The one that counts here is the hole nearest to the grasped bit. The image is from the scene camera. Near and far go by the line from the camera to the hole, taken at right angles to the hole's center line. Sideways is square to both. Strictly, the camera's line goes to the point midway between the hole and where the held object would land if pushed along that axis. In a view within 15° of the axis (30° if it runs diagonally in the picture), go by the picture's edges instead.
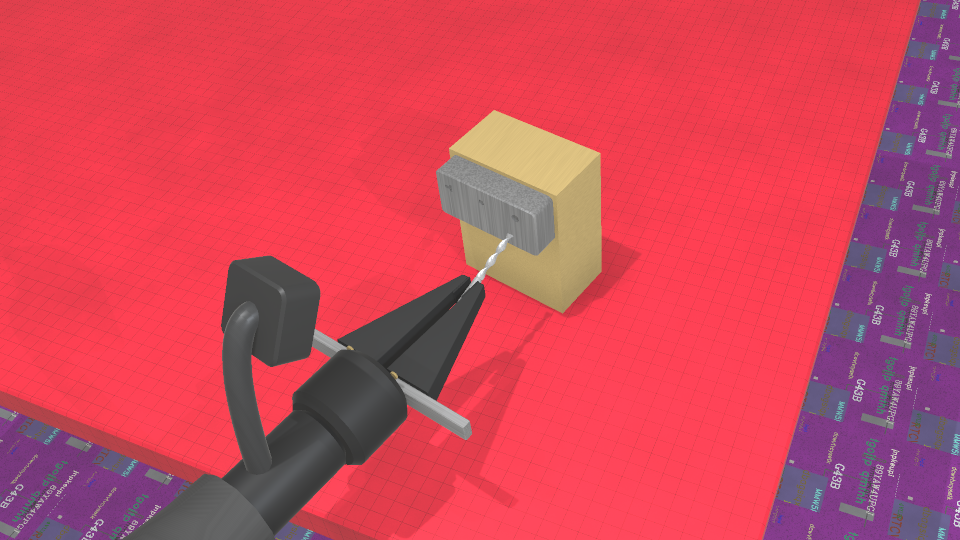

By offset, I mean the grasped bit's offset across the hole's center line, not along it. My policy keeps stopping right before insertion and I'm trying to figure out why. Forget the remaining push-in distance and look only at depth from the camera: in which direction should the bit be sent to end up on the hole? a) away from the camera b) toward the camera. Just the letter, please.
b
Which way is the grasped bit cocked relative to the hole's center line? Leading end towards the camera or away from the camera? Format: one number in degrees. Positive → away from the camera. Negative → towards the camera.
-5.1
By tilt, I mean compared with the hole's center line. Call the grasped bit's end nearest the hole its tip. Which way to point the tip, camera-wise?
Away from the camera.
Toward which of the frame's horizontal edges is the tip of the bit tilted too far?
Toward the top edge
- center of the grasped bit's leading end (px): (510,235)
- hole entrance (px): (515,218)
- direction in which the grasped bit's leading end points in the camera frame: [0.53, -0.74, 0.41]
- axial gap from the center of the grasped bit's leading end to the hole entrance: 7 mm
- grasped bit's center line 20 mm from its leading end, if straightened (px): (491,253)
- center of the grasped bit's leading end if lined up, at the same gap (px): (508,224)
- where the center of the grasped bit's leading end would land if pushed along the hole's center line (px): (516,229)
